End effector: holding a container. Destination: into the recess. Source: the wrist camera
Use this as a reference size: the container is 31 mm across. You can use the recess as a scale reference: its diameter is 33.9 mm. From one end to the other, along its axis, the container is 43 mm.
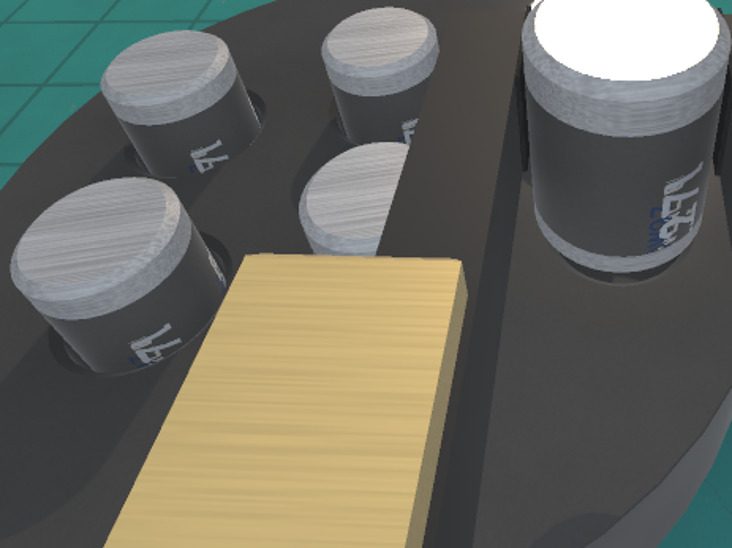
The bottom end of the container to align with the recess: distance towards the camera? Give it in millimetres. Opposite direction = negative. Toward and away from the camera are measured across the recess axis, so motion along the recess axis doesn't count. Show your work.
Lower end at (617, 207), recess at (619, 219)
Gap along the axis ≈ 37.1 mm
Pushed straight in, it lands at (613, 315)
Its miss has a component of 95.4 px nearer to the camera
Scale that way ≈ 3.62 px/mm
Offset = 95.4 / 3.62 = 26.4 mm
So: -26.4
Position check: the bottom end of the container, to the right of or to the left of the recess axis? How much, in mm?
left, 0.4 mm
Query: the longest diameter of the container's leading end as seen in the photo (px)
145 px
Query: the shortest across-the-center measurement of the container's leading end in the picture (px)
114 px
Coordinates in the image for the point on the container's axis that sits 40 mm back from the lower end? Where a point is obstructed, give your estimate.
(625, 35)
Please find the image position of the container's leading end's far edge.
(620, 154)
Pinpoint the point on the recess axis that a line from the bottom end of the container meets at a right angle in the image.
(623, 111)
